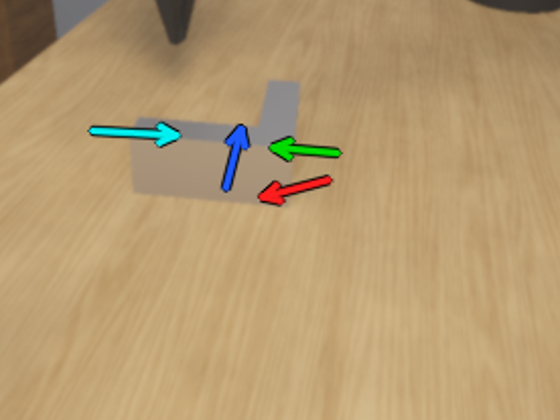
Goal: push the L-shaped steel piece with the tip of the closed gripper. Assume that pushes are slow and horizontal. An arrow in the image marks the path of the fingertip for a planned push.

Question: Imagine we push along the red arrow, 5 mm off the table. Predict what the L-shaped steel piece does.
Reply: It slides, and turns clockwise by about 20° (seen from above).
